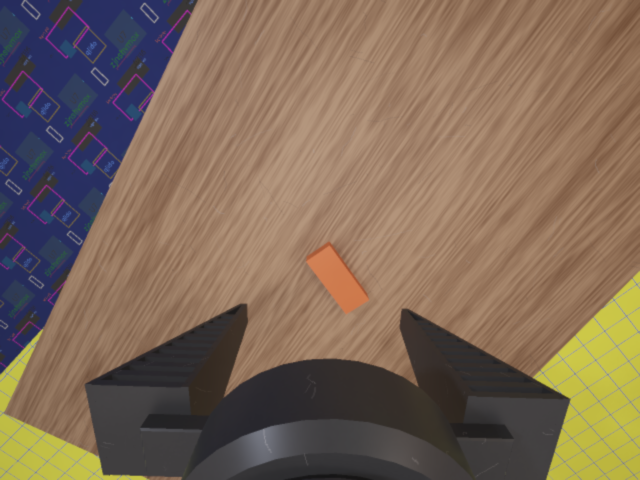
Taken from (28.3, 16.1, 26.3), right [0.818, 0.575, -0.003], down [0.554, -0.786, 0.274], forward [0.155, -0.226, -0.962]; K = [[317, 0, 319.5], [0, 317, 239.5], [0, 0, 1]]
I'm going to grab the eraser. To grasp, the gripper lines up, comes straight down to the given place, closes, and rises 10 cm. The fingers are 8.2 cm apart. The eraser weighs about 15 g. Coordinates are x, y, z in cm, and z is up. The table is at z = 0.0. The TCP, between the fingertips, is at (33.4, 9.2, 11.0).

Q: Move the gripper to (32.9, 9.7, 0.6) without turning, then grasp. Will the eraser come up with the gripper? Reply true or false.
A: false

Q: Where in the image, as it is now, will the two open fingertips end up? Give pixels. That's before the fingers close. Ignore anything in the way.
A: (272, 245) and (369, 248)
